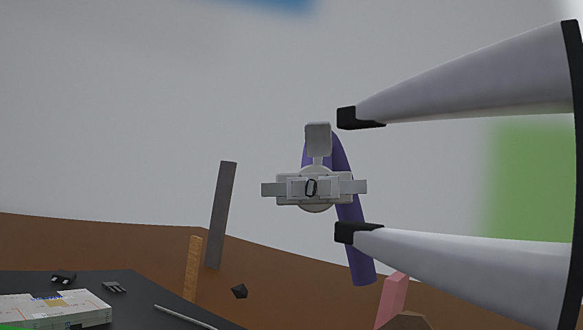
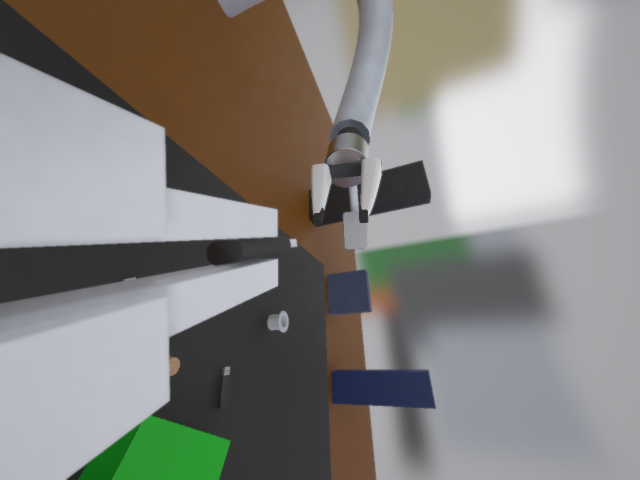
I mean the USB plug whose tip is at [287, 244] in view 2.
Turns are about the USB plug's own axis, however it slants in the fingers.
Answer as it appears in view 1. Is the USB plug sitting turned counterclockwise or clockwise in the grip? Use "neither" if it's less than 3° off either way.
clockwise
